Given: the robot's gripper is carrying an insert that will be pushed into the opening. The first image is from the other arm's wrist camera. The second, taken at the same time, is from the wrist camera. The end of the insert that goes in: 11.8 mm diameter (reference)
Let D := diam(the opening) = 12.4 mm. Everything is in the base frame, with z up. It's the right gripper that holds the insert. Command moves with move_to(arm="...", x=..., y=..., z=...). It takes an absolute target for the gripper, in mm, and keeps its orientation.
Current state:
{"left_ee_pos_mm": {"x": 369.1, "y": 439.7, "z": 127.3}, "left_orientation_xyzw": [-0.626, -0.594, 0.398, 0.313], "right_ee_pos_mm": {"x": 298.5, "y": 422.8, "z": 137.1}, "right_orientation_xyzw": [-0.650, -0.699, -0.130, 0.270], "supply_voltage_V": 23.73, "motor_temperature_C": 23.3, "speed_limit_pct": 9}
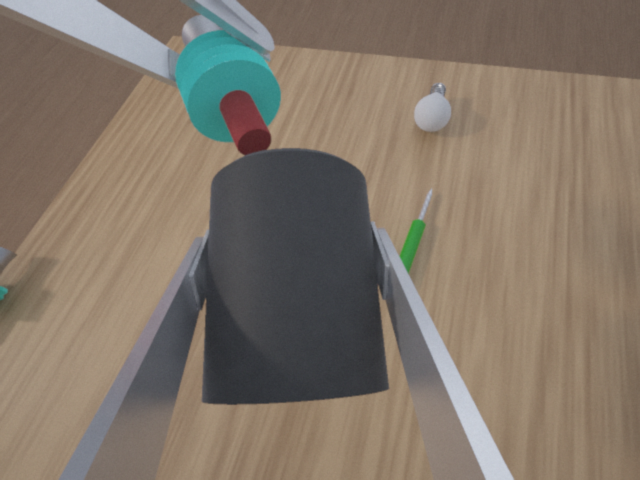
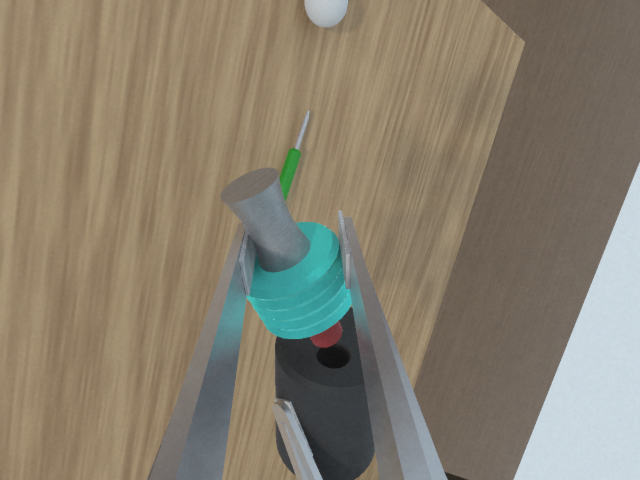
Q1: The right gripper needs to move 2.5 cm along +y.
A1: move_to(arm="right", x=298.5, y=447.8, z=137.1)

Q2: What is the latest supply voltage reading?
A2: 23.73 V
